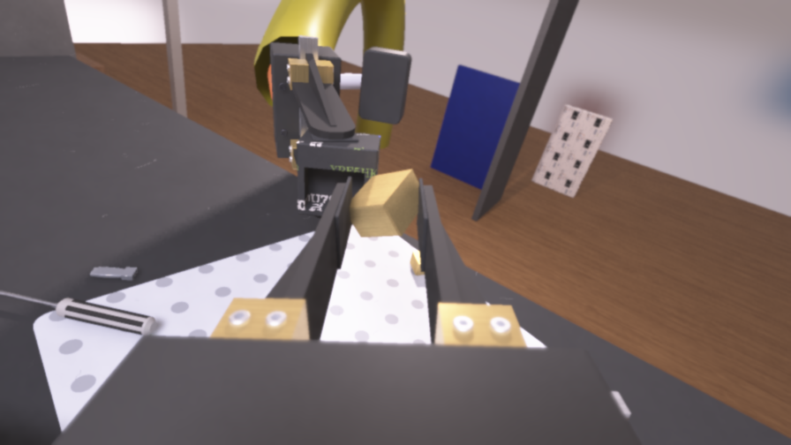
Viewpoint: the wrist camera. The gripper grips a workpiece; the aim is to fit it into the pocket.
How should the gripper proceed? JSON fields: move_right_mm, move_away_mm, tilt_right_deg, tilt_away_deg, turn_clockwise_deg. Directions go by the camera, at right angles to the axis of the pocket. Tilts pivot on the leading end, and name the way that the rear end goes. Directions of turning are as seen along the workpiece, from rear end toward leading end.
{"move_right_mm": -31.3, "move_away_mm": 12.4, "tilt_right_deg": 23, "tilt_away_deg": -23, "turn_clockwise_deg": 30}
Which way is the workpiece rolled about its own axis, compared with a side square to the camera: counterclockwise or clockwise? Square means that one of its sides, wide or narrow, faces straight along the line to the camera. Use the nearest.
clockwise
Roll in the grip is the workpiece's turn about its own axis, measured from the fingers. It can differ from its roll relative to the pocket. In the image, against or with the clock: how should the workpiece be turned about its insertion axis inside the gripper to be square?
with the clock
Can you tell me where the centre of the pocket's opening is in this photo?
(334, 191)
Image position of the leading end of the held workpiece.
(400, 186)
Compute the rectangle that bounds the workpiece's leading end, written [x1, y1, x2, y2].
[375, 169, 426, 202]
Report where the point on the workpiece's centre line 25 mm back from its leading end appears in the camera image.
(373, 219)
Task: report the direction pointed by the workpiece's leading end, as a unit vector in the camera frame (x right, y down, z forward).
[0.48, -0.63, 0.61]
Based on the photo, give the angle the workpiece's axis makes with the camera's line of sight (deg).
47 degrees
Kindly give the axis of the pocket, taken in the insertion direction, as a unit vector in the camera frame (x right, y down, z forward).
[0.03, -0.47, 0.88]
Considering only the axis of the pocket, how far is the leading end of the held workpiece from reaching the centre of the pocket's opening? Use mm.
6.6 mm
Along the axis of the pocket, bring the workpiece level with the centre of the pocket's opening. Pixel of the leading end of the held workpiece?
(400, 181)
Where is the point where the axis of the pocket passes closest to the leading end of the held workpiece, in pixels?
(332, 196)
